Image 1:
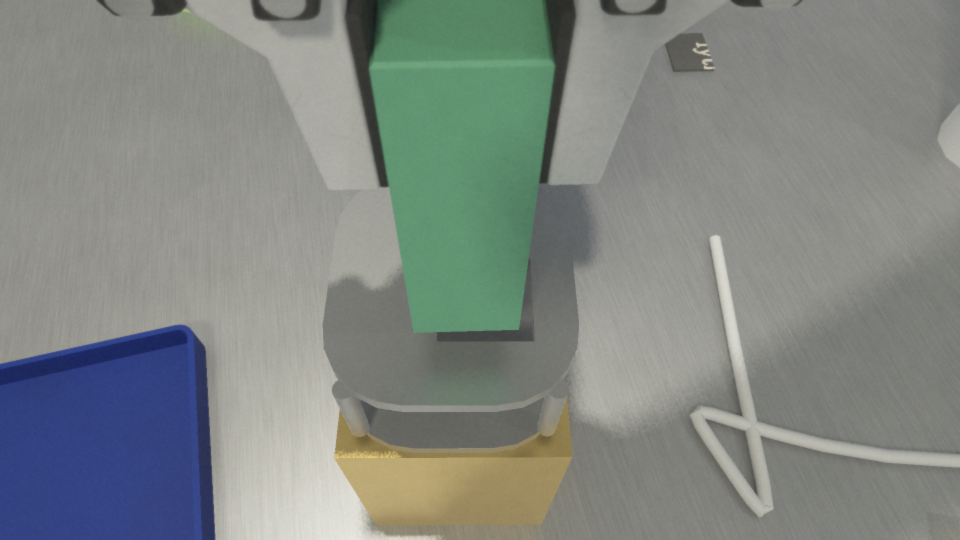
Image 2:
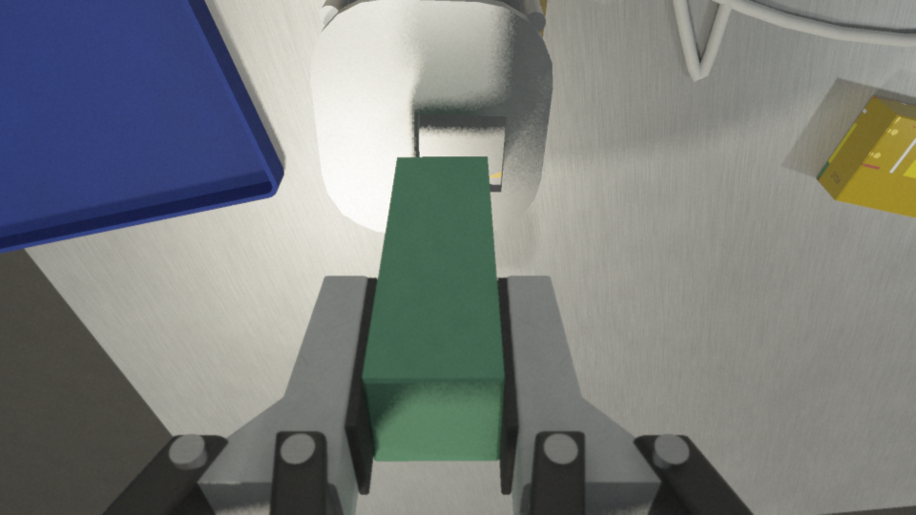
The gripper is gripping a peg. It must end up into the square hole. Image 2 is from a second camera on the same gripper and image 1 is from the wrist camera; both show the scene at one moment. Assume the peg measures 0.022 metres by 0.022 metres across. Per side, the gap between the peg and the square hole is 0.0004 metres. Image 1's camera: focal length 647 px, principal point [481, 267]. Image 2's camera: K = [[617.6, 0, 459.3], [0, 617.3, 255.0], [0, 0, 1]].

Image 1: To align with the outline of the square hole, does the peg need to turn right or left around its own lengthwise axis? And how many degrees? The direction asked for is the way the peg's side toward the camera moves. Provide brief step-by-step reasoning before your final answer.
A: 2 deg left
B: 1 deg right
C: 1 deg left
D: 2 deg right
Across its tip, its midline runs from [417, 288] to [512, 285]
Matched to the square hole, that would run from [417, 287] to [512, 287]
So it's rolled about 2° right
Answer: A

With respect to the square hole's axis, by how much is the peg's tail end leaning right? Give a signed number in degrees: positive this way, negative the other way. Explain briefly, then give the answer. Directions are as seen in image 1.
Tip at [465, 287]
50 mm back along its center line: [462, 120]
If it were straight, that would be at [462, 120]
The difference has a component of 0.0 px right
At about 6.53 px/mm, that's 0.0 / 6.53 = 0.0 mm
Its tail end leans asin(0.0 / 50) = 0° that way
Answer: 0

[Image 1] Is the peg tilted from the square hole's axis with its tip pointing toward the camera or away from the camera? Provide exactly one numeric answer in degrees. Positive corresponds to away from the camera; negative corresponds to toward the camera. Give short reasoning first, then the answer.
If it were straight, the peg would be seen about 31° from end-on
It's seen about 31° from end-on
Its tail end leans 31 - 31 = 0°
Answer: 0

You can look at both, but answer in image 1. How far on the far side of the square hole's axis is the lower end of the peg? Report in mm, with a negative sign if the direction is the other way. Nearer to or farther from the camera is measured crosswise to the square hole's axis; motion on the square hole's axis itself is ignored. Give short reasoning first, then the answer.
Image 1: tip at [465, 287], square hole at [484, 298]
Image 2: tip at [443, 193], square hole at [461, 155]
Let g be the gap along the axis, d the offset away from image 1's camera, and s the offset to the right in image 1
s ≈ -4.6 mm
In image 1 it looks 2.2 mm out along the axis: 0.5 g + 0.87 d + 0.03 s = 2.2
In image 2 it looks 9.7 mm out along the axis: 0.49 g - 0.87 d + 0.05 s = 9.7
Solving: g = 12.4 mm, d = -4.4 mm
Answer: -4.4
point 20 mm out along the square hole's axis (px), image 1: [486, 251]
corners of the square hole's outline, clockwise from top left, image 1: [438, 258], [530, 258], [534, 341], [435, 341]
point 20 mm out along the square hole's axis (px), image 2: [461, 196]
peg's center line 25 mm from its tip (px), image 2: [440, 254]
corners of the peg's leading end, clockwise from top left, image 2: [399, 157], [485, 157], [483, 227], [404, 227]
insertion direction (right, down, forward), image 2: [0.00, -0.62, 0.78]
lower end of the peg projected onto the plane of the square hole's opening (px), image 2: [444, 168]
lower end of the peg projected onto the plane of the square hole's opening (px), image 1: [465, 314]
